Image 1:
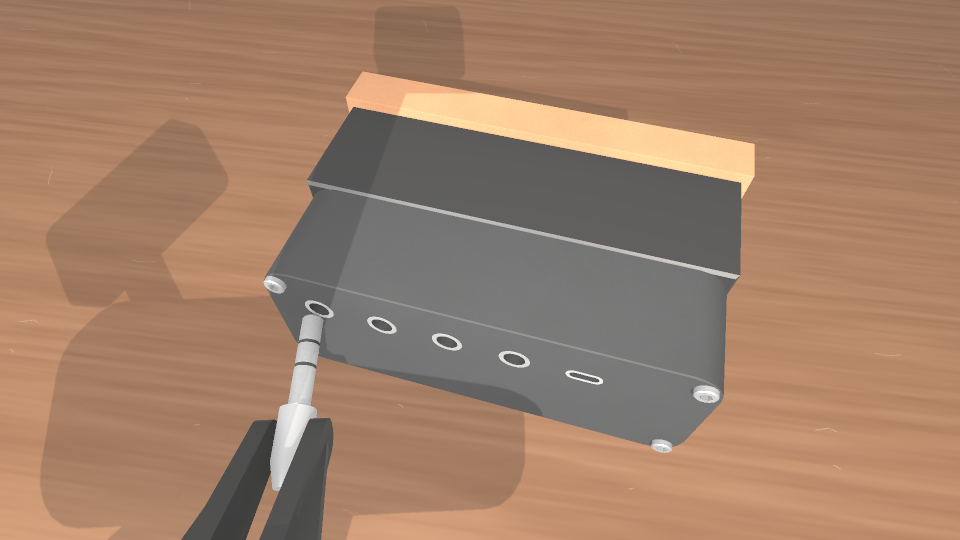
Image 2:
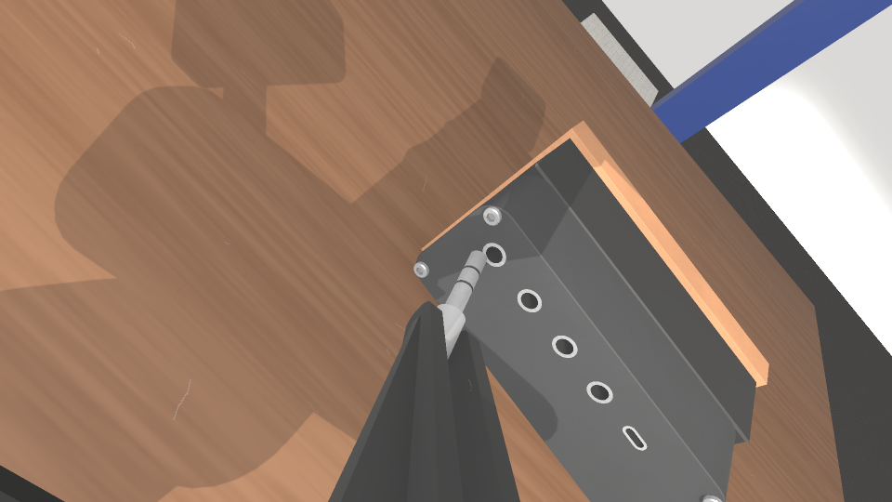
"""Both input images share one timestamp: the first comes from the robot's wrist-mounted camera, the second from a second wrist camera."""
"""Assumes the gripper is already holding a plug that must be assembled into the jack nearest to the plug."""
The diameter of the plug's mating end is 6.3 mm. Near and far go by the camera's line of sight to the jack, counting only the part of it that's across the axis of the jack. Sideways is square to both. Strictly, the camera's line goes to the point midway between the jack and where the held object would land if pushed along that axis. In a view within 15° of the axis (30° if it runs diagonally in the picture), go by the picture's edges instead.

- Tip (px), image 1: x=313, y=317
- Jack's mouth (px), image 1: x=319, y=309
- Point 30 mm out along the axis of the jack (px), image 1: x=273, y=397
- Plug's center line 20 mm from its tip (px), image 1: x=303, y=376
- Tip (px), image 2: x=479, y=255
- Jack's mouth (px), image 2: x=494, y=254
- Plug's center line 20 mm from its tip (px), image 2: x=460, y=293
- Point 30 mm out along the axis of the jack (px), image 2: x=451, y=294
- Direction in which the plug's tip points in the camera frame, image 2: [0.36, -0.64, 0.68]
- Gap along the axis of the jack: 1 mm
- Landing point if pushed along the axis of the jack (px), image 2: x=480, y=254
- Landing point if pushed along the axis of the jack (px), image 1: x=314, y=315

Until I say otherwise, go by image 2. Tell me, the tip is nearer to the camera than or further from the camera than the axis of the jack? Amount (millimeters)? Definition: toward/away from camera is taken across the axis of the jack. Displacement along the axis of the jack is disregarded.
5 mm further

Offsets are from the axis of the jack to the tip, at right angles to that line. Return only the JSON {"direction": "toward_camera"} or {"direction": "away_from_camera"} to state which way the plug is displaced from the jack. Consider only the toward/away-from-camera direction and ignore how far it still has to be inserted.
{"direction": "away_from_camera"}

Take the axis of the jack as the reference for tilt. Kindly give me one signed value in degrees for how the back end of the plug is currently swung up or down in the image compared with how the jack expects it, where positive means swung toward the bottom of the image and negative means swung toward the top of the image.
+16.0°

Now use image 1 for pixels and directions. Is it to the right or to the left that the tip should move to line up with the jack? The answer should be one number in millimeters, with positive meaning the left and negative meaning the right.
0

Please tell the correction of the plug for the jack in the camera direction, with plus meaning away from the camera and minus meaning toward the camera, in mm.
-6 mm
